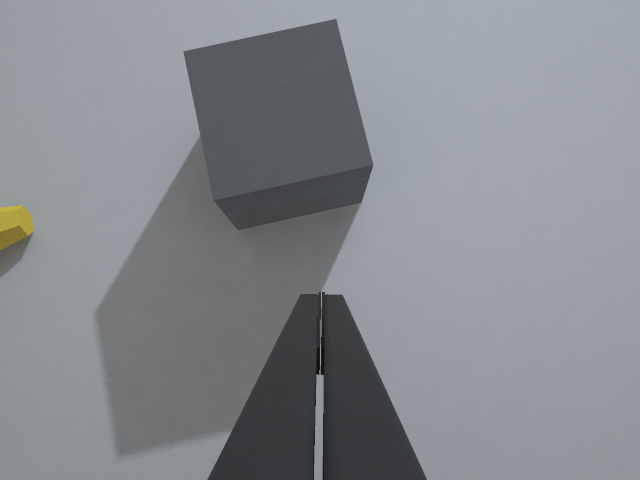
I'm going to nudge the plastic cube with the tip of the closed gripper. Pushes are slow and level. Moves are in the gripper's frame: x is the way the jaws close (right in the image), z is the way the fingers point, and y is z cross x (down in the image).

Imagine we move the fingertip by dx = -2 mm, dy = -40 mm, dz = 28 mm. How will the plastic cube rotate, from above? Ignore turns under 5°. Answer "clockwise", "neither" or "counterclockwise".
counterclockwise

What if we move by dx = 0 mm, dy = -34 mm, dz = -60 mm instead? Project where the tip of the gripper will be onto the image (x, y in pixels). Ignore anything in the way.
(320, 331)
